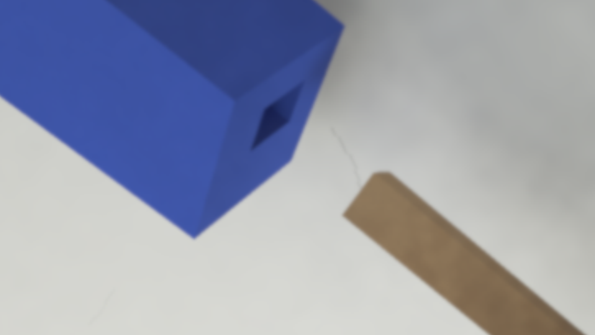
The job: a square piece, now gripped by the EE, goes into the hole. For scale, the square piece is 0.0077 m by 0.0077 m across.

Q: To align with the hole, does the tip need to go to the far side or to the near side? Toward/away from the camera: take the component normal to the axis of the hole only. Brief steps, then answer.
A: Tip at (366, 192), hole at (277, 115)
Gap along the axis ≈ 14.9 mm
Pushed straight in, it lands at (277, 122)
Its miss has a component of 4.3 px to the far side
Scale that way ≈ 2.2 px/mm
Offset = 4.3 / 2.2 = 2.0 mm
Answer: Near side

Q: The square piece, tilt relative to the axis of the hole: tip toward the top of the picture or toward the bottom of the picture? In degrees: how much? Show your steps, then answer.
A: Tip at (366, 192)
20 mm back along its center line: (476, 283)
If it were straight, that would be at (478, 281)
The difference has a component of 2.9 px toward the bottom of the picture
At about 6.8 px/mm, that's 2.9 / 6.8 = 0.4 mm
Its rear end leans asin(0.4 / 20) = 1° that way, so its tip points toward the top of the picture
Answer: 1° up

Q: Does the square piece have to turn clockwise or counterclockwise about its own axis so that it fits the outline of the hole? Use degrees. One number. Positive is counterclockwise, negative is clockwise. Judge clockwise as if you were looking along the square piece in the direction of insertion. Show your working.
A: Across its tip, its midline runs from (350, 213) to (382, 171)
Matched to the hole, that would run from (358, 209) to (374, 176)
So it's rolled about 36° clockwise
Answer: +36

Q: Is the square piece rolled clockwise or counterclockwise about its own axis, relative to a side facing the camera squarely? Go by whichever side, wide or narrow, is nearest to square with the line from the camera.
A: Counterclockwise

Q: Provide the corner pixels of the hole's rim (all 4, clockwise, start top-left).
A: (264, 108), (305, 79), (289, 121), (250, 151)

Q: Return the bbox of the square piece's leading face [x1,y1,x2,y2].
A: [341, 171, 389, 215]

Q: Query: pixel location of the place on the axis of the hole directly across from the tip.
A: (367, 187)
